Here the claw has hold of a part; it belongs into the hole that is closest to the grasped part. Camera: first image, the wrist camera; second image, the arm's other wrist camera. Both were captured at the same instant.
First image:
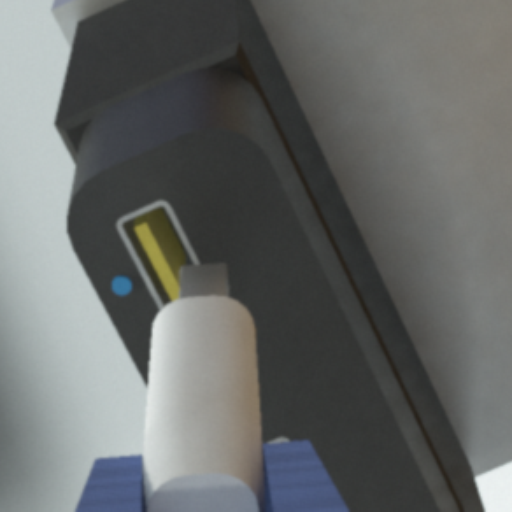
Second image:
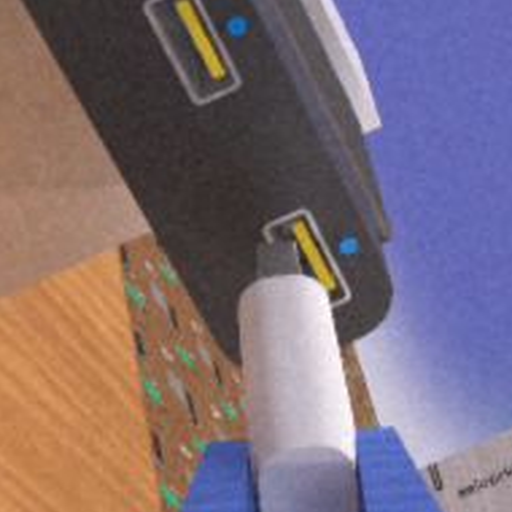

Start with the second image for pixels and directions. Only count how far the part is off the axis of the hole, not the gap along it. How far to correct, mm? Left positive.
-3.6 mm
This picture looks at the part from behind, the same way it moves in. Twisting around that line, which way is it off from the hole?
Clockwise.
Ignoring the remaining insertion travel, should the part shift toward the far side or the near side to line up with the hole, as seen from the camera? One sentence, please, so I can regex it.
It should shift toward the far side.
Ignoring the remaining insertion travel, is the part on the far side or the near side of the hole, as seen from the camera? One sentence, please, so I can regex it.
It is on the near side.
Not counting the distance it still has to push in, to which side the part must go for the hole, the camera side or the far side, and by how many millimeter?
To the far side, 2.1 mm.
